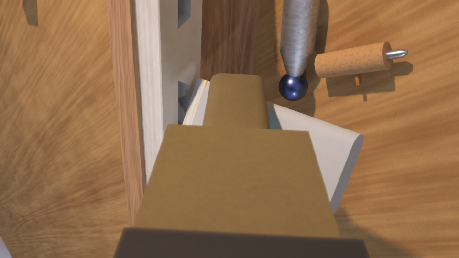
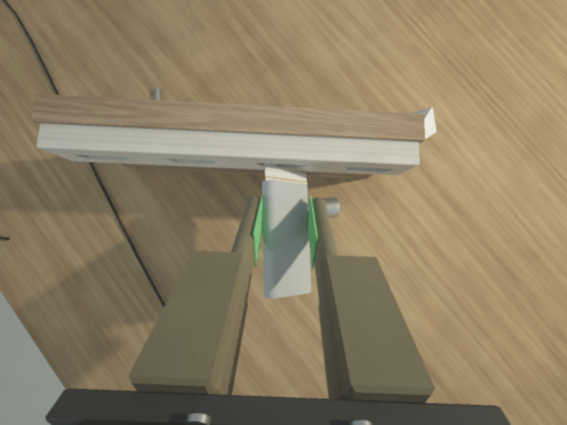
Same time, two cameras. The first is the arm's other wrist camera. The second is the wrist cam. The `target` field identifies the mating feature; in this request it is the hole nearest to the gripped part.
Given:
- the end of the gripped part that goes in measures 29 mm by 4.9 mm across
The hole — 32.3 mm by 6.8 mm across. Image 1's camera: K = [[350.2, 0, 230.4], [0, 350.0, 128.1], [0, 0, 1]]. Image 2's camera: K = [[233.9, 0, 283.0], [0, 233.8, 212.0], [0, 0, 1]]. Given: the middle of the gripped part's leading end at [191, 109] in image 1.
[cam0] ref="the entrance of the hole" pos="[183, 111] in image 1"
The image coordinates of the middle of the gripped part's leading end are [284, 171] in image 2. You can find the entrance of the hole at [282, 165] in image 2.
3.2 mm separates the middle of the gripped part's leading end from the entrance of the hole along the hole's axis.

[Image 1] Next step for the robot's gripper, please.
Tilt the gripped part's back end 2° toward the bottom of the picture and 3° to the far side, pivoting on its leading end. Turn it 27° counterclockwise, as seen from its back end. Shift the gripped part 2 mm toward the bottom of the picture. Then guide it straight in.
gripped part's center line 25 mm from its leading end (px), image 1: [233, 127]
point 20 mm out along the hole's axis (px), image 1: [216, 128]
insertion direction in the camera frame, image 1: [-0.76, -0.38, 0.53]
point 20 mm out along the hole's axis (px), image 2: [280, 197]
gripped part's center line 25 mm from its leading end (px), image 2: [285, 211]
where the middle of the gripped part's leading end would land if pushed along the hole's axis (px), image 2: [285, 166]
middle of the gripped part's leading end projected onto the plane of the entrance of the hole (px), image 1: [186, 107]
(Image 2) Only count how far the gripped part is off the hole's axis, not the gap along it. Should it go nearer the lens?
Yes
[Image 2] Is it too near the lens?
No
